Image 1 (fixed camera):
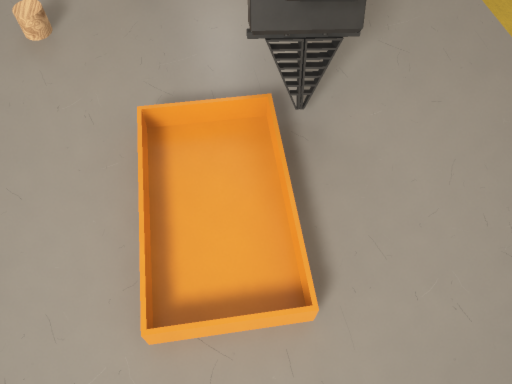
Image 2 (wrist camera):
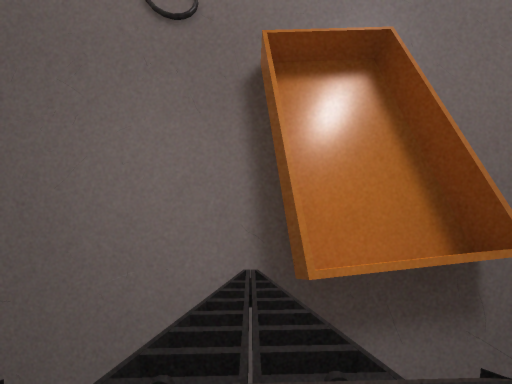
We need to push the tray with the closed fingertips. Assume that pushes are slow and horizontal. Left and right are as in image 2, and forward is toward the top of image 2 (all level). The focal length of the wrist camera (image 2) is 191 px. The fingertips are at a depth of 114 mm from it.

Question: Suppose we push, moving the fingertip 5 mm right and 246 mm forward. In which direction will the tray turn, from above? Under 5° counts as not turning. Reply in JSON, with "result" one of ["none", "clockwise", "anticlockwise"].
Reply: {"result": "none"}

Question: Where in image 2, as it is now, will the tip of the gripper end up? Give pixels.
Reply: (257, 30)
